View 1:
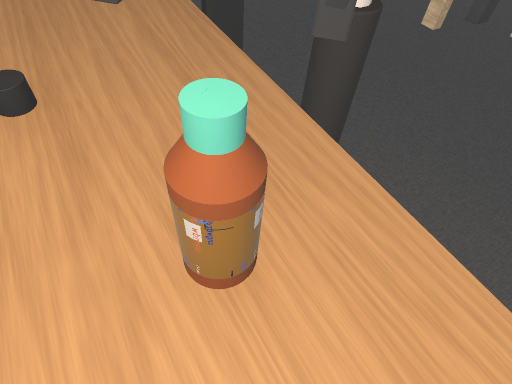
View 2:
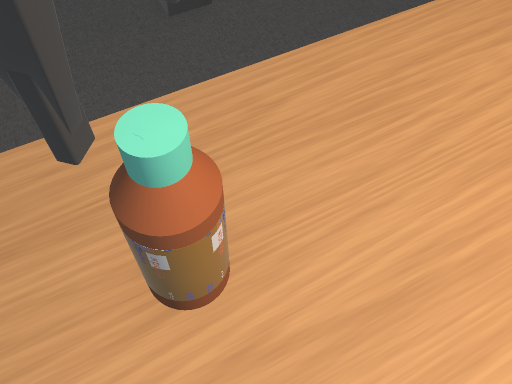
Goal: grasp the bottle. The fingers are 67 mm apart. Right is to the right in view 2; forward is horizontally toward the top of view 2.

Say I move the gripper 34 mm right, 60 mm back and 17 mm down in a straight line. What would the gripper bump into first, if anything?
Nothing
